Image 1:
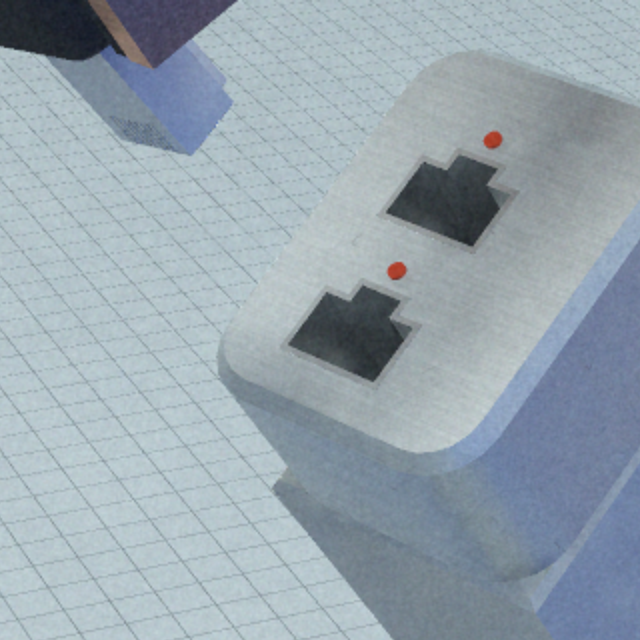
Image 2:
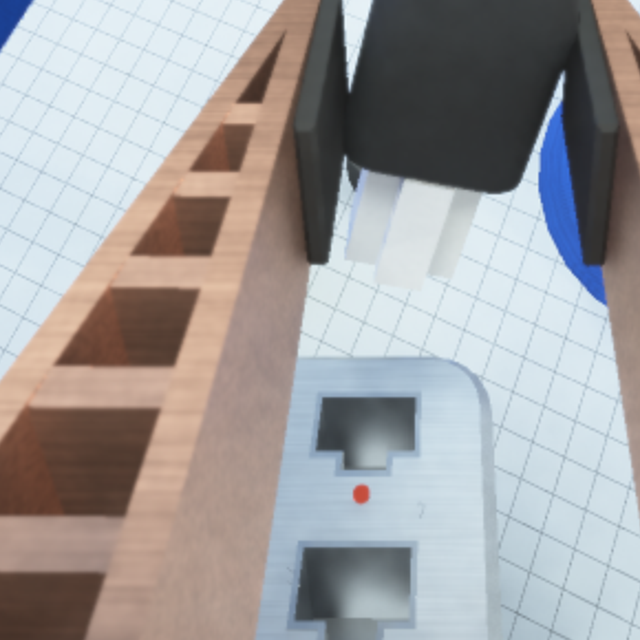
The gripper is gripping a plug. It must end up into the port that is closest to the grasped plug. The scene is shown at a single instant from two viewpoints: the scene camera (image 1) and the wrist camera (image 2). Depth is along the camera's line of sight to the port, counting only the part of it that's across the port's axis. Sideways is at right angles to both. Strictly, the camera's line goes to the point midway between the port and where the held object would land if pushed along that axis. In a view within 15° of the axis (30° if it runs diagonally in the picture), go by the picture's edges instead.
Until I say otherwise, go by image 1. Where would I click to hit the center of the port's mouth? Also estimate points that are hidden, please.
(350, 336)
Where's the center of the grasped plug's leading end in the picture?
(178, 122)
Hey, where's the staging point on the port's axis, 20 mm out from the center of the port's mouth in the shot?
(267, 218)
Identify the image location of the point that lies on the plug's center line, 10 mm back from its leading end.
(112, 48)
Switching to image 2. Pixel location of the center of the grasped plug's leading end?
(399, 245)
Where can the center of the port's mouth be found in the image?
(367, 423)
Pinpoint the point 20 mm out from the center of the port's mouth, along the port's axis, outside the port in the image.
(359, 315)
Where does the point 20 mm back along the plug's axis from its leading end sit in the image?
(443, 106)
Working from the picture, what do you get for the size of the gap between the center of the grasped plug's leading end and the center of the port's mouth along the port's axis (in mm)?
31.8
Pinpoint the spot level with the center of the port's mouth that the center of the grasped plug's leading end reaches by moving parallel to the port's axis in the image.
(407, 427)
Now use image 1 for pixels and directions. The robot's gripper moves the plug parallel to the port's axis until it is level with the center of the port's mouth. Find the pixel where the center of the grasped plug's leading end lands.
(317, 317)
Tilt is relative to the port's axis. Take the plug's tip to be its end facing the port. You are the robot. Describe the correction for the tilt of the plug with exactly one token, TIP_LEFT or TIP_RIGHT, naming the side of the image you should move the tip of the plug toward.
TIP_LEFT
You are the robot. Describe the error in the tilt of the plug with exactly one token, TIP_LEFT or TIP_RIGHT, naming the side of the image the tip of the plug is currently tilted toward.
TIP_RIGHT
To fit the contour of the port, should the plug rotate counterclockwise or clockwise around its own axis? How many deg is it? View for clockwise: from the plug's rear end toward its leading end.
1° counterclockwise
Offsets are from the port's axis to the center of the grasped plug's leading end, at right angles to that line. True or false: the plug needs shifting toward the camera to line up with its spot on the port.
True
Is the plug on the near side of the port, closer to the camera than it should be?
No
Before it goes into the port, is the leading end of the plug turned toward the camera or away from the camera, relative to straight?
toward
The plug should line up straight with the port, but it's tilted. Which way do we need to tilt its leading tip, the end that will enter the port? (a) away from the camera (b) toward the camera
a
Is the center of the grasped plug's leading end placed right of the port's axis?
No
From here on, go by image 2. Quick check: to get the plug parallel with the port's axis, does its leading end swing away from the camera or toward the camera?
Toward
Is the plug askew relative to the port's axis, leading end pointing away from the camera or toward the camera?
Away
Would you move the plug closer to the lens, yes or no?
No
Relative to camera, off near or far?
Near
